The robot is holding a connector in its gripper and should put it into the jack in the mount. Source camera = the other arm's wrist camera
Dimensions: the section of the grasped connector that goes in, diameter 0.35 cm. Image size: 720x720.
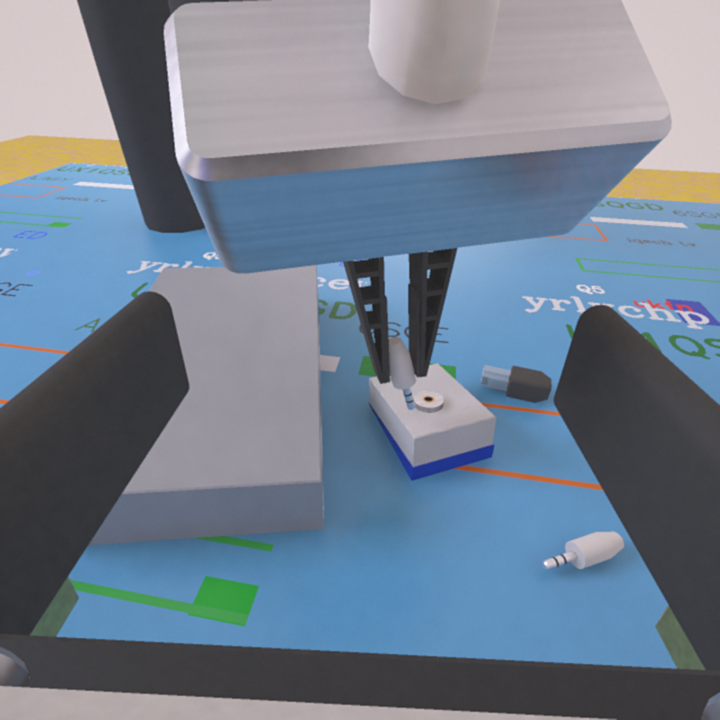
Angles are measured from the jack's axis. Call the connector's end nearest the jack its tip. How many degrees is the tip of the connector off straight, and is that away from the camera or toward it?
4°, away from the camera
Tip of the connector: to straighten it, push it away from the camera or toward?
Toward
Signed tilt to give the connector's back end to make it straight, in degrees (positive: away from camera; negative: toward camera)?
+4°
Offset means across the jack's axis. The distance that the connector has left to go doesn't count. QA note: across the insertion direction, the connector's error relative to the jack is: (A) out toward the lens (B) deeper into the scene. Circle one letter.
A
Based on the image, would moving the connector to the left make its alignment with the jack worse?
Yes
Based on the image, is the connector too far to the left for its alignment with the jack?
Yes
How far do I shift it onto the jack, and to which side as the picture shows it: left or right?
7 mm to the right
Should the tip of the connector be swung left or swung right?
It should be swung left.
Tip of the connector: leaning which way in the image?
Right
